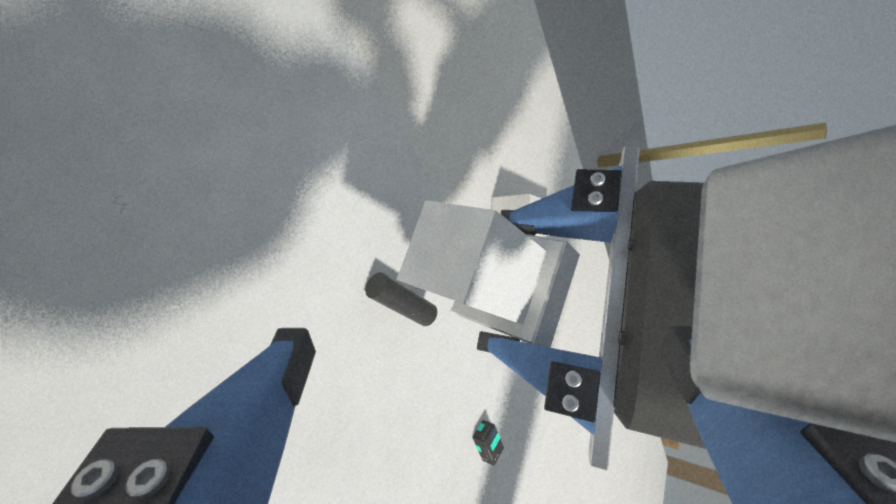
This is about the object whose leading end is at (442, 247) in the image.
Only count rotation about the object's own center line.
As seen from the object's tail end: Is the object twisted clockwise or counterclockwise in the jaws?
Counterclockwise
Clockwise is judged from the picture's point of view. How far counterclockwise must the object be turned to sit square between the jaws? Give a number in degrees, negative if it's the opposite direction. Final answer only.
10
